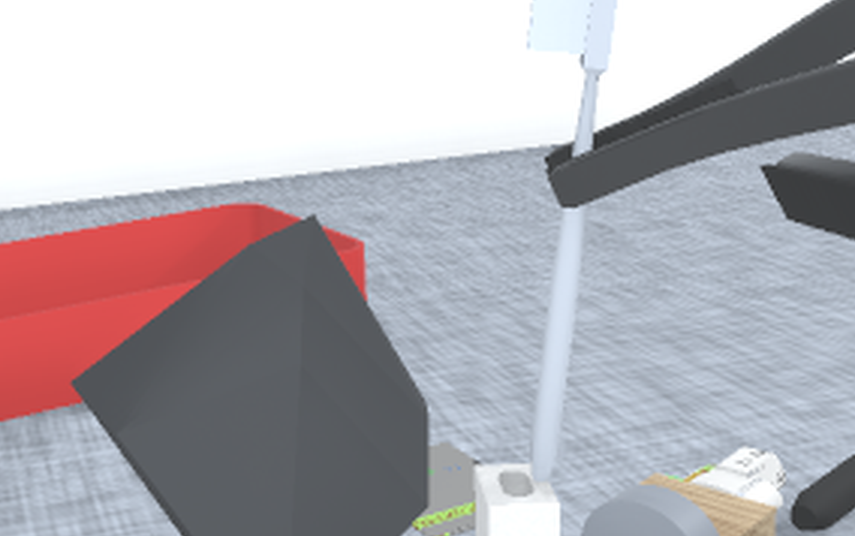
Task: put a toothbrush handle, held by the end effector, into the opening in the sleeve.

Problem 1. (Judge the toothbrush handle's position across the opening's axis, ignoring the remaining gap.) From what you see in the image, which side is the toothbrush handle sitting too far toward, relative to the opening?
The right
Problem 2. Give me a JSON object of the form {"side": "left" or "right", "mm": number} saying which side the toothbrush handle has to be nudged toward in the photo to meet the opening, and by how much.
{"side": "left", "mm": 4}
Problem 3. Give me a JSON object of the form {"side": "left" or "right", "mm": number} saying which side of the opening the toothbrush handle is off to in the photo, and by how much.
{"side": "right", "mm": 4}
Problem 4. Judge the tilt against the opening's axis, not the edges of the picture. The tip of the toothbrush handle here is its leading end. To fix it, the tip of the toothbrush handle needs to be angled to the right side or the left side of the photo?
It needs to be angled to the right side.
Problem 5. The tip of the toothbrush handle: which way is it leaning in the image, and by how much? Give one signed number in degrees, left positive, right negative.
7°
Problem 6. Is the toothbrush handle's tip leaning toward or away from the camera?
It's leaning toward the camera.
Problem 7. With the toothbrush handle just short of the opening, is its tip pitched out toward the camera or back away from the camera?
Out toward the camera
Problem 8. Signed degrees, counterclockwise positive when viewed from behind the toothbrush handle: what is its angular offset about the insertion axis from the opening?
-10
